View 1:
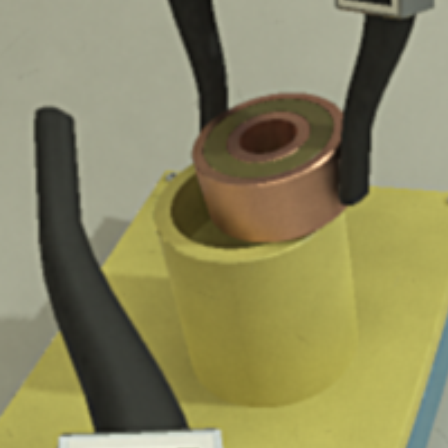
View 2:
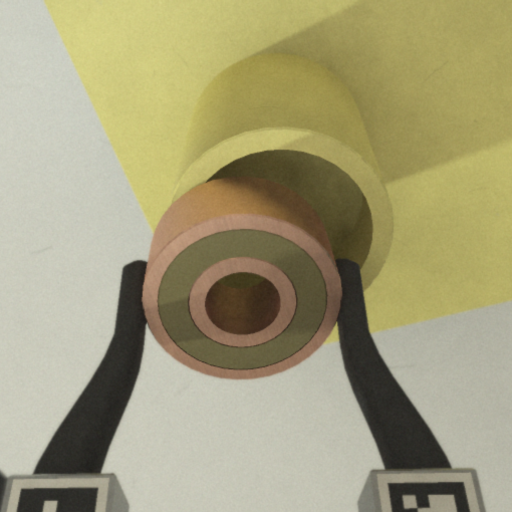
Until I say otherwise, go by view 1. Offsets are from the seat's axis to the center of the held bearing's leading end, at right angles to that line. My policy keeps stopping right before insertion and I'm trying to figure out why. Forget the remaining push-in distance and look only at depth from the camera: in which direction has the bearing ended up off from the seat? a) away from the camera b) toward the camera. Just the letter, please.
b
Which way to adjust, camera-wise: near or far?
Far.
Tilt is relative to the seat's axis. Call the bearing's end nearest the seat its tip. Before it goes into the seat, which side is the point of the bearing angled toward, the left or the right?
It's angled toward the right.
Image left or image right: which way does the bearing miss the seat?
Image right
